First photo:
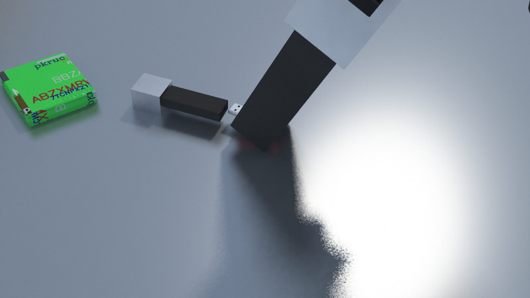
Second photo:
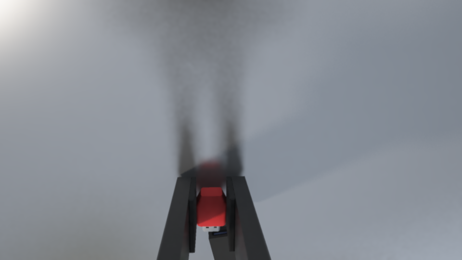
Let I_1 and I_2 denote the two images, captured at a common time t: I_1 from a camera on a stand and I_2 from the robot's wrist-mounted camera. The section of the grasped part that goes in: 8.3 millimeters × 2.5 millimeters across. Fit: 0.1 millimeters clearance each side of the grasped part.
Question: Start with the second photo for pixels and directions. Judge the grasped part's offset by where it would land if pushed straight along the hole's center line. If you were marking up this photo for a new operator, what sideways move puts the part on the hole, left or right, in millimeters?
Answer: Right, 4 mm

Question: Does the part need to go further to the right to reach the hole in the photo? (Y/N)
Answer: Y

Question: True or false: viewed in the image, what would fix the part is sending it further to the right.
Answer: True

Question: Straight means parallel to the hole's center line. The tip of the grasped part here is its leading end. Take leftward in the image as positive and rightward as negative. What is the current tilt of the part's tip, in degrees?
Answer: 9°

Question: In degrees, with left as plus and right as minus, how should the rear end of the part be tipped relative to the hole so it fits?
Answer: +9°
